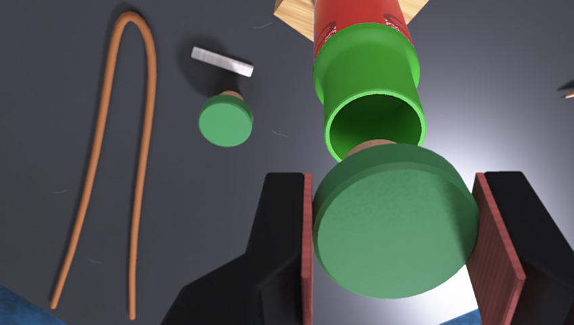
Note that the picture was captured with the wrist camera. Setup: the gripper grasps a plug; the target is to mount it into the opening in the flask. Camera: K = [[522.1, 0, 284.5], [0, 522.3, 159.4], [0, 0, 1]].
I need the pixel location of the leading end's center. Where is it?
[376, 173]
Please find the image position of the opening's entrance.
[375, 133]
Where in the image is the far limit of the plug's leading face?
[381, 203]
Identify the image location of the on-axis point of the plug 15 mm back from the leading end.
[386, 206]
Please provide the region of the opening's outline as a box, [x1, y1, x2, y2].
[329, 93, 421, 170]
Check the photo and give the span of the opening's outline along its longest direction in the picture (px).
93
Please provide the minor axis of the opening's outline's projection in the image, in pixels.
75
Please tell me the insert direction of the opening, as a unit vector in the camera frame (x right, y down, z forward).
[0.05, -0.60, 0.80]
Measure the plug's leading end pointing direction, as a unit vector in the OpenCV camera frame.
[0.01, -0.46, 0.89]
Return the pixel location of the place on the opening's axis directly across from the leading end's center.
[380, 169]
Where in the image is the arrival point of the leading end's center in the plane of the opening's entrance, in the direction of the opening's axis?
[371, 137]
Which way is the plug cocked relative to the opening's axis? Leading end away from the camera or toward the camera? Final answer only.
away
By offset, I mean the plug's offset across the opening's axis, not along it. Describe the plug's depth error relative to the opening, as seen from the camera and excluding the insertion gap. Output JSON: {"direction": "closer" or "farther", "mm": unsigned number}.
{"direction": "farther", "mm": 0.9}
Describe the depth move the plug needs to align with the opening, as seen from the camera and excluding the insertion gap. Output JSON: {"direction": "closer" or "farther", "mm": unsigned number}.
{"direction": "closer", "mm": 0.9}
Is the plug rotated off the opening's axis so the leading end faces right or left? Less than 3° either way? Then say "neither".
left
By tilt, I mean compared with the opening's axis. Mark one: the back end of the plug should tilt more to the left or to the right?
left
